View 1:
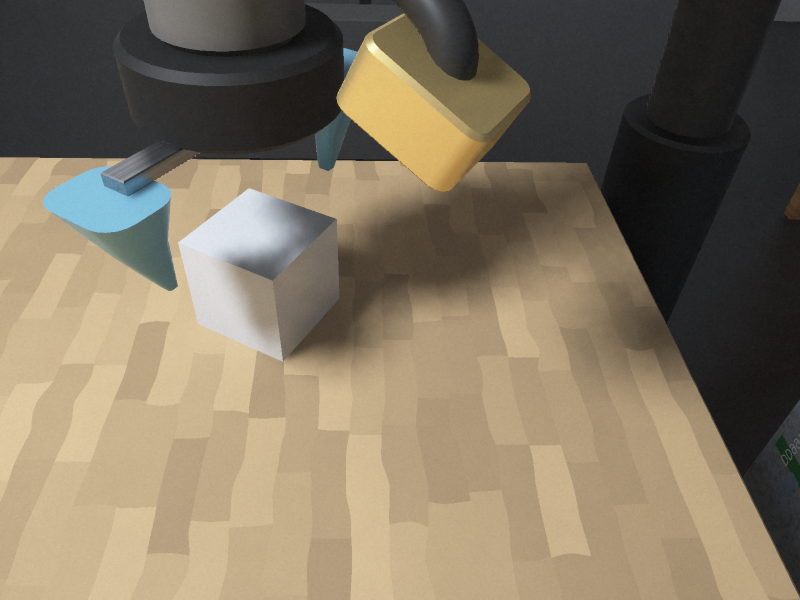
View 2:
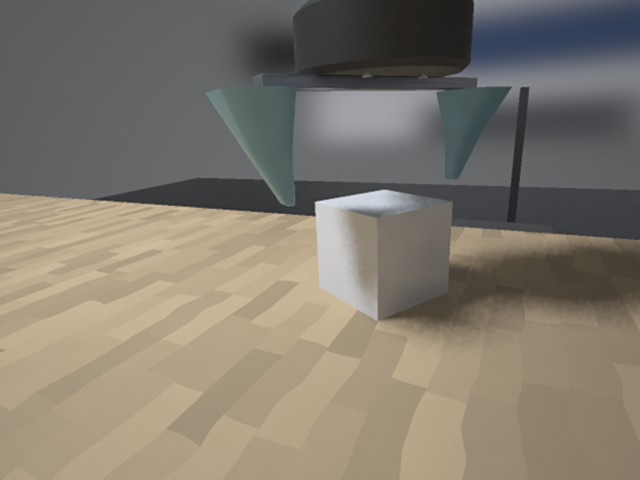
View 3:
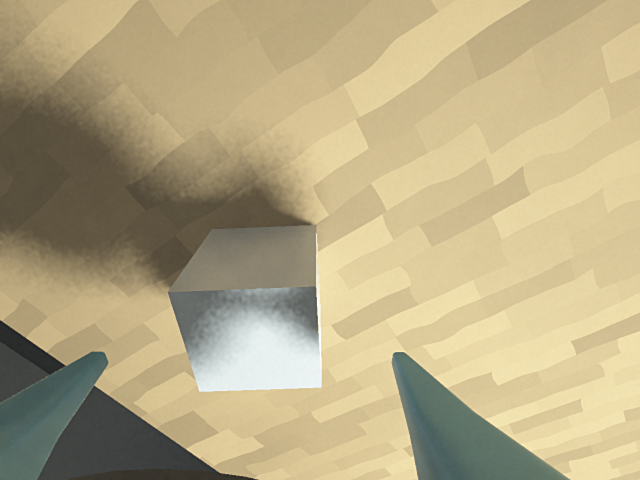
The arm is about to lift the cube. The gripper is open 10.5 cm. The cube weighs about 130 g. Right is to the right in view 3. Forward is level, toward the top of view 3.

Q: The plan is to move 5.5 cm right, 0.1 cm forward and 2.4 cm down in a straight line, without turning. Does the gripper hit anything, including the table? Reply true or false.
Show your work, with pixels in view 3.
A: Path of the gripper's tip: [250, 358] to [385, 312]
Height above the table: 5.8 cm to 3.4 cm
After 2.8 cm, a finger hits the cube at [182, 338].
Answer: true
